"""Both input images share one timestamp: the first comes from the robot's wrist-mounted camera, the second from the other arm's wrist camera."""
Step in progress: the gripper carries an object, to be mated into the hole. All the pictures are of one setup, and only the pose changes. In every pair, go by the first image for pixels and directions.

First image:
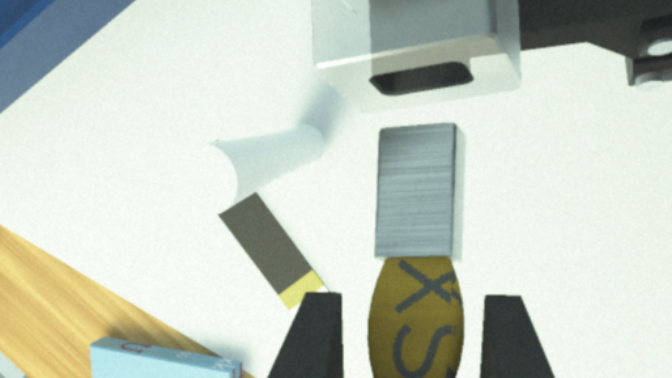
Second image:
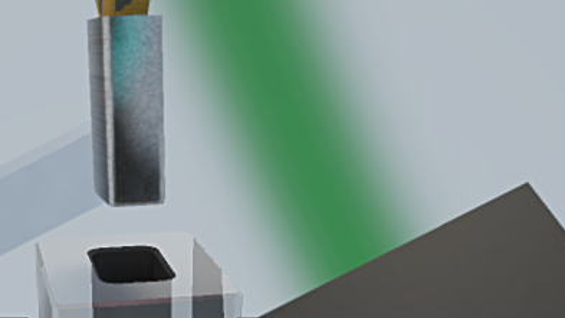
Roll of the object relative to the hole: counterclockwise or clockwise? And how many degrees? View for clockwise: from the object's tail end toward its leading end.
counterclockwise, 1.7°

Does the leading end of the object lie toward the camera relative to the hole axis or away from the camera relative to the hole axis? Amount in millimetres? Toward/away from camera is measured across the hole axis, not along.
0 mm

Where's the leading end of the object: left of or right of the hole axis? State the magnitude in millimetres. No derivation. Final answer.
0 mm
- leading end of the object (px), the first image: (422, 130)
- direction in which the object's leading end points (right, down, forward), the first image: [0.04, -1.00, 0.02]

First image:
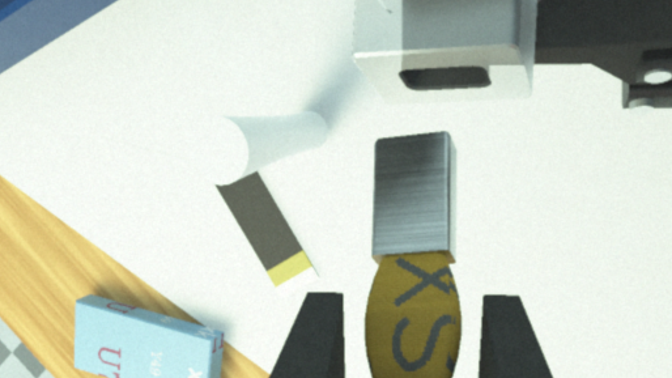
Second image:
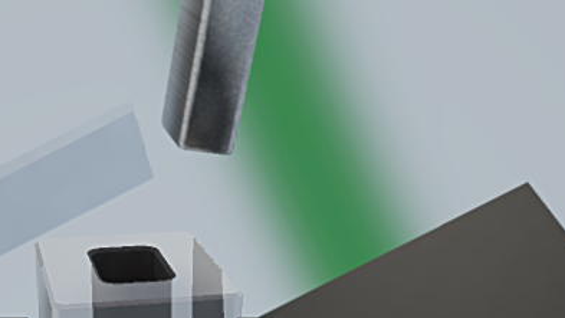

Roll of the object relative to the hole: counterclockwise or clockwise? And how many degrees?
clockwise, 0.3°

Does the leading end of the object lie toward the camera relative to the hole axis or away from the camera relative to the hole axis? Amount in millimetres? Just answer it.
toward, 7 mm

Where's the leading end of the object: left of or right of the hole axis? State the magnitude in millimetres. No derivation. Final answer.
left, 4 mm
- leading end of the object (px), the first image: (415, 143)
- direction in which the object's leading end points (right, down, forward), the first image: [0.02, -0.97, 0.23]

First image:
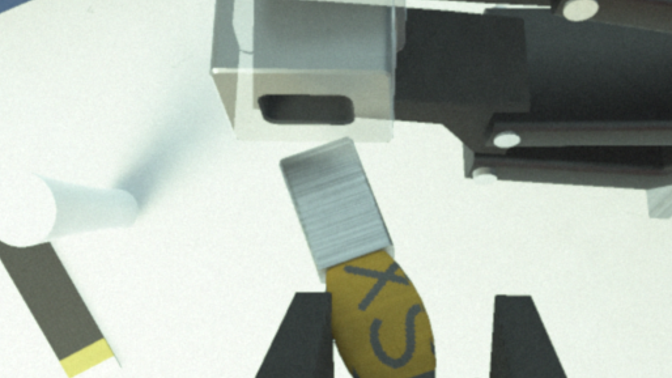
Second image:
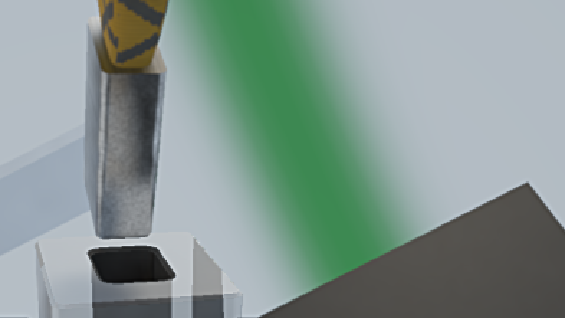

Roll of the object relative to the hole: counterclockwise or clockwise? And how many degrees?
0.0°

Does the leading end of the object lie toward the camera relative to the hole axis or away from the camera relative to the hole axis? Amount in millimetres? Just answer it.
away, 1 mm

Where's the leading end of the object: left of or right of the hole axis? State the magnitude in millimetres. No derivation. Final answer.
right, 2 mm
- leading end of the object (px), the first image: (316, 156)
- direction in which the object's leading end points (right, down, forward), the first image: [-0.34, -0.91, 0.23]

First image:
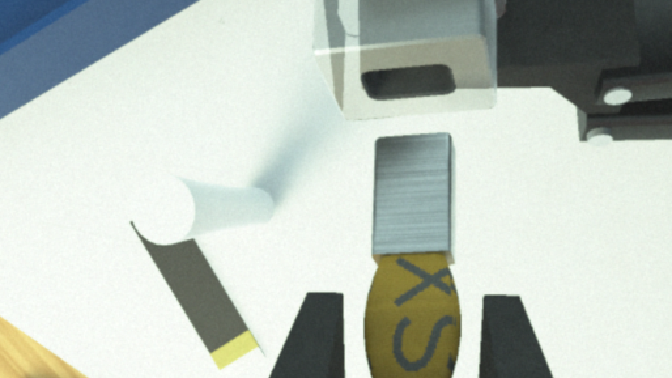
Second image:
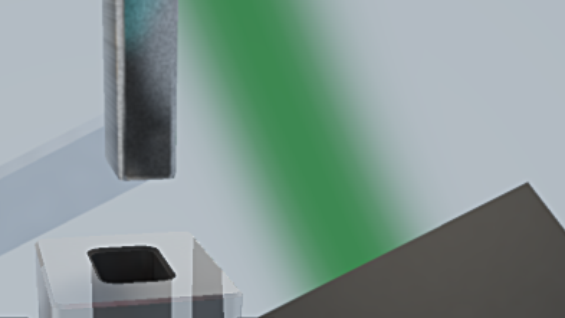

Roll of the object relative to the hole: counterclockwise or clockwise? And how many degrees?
clockwise, 0.7°

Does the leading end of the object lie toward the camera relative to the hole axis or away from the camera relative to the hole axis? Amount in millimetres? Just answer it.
toward, 1 mm

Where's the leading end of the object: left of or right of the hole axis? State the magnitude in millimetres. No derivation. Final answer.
right, 1 mm
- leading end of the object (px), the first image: (415, 143)
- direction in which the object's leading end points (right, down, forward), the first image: [0.02, -0.97, 0.23]

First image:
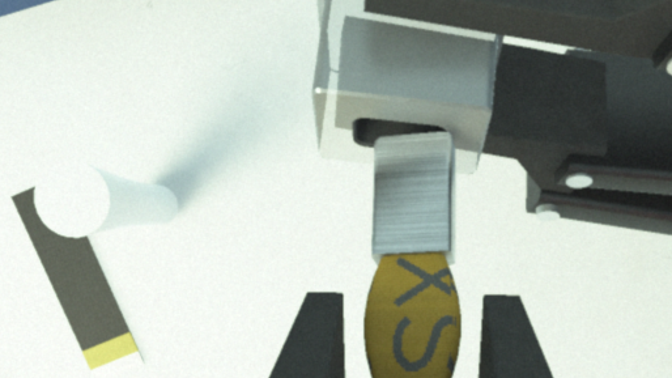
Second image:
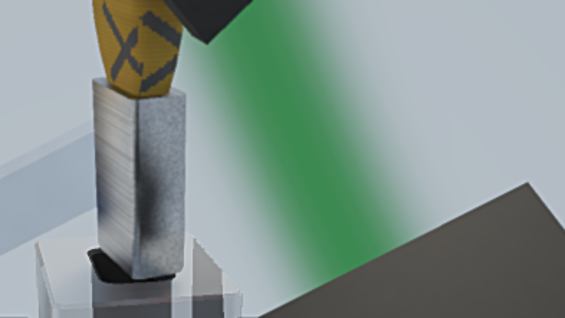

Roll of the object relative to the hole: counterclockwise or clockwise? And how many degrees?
counterclockwise, 12.6°

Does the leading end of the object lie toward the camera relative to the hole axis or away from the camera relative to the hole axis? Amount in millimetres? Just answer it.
toward, 1 mm

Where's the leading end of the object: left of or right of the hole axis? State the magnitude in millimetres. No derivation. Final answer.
right, 2 mm
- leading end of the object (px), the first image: (415, 143)
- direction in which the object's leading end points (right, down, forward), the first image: [0.02, -0.97, 0.23]

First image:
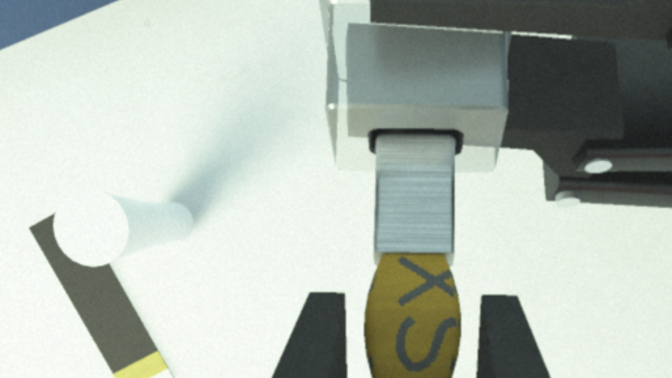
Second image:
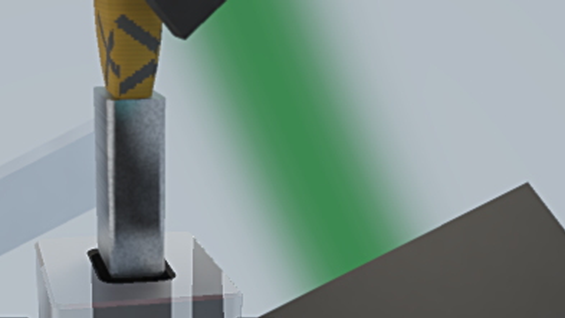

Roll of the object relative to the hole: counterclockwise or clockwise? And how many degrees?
0.0°

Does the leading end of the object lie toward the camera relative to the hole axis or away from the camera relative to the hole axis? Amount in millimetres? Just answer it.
0 mm

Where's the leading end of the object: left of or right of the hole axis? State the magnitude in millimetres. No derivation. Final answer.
0 mm
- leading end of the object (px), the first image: (415, 143)
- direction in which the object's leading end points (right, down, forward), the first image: [0.02, -0.97, 0.23]
